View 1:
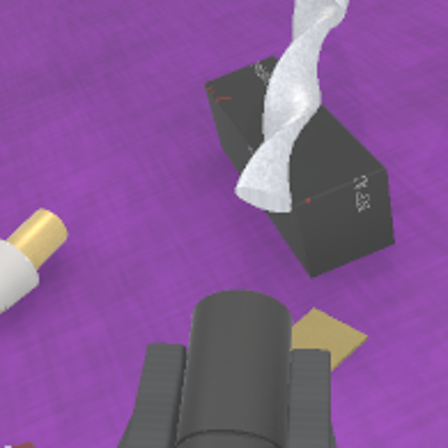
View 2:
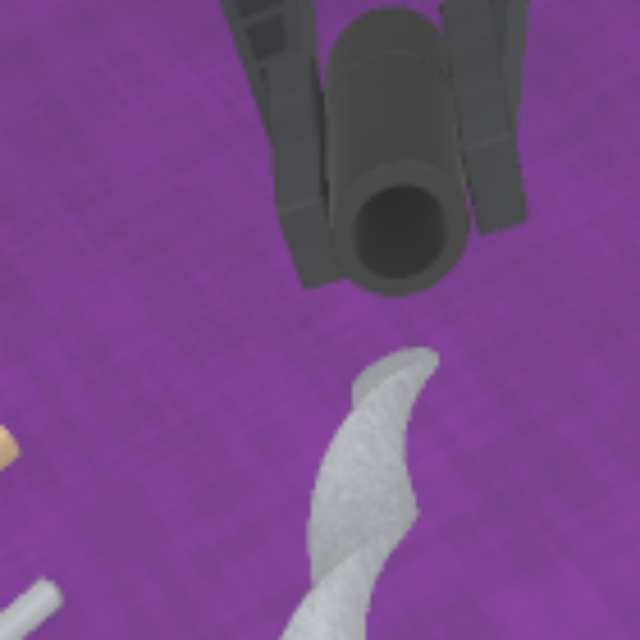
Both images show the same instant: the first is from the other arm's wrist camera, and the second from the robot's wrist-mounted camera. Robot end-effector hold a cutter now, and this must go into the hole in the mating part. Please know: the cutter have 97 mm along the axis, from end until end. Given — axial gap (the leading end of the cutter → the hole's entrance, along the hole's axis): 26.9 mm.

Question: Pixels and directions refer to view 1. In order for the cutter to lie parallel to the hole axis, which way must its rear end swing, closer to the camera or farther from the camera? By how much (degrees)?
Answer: 4° farther
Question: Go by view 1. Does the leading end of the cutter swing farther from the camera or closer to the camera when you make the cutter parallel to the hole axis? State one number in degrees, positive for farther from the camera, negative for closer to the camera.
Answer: -4
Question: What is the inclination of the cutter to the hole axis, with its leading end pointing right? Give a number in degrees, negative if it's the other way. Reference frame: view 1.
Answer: -10
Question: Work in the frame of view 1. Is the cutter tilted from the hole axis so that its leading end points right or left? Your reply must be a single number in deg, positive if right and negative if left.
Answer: -10
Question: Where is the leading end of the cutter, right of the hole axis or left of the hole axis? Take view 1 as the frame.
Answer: Right
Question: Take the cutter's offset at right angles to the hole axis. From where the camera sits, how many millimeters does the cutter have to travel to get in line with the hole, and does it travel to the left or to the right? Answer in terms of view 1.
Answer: 2.0 mm, to the left
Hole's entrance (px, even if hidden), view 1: (242, 317)
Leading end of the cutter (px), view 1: (263, 200)
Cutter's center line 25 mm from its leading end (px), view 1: (291, 104)
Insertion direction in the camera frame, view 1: [-0.08, 0.87, -0.48]
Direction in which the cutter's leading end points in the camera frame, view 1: [-0.24, 0.88, -0.41]
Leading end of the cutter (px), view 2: (394, 376)
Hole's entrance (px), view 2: (400, 233)
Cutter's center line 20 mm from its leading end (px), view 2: (368, 491)
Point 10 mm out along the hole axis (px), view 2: (403, 281)
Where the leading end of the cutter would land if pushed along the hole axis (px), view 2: (384, 240)
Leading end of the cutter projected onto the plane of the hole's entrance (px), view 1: (253, 319)
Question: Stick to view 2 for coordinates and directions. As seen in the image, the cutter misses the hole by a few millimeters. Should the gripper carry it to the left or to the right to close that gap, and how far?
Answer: To the right, 1.9 mm
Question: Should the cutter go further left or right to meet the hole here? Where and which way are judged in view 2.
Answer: right
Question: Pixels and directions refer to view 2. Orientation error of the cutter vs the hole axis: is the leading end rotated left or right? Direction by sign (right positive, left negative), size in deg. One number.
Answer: 10
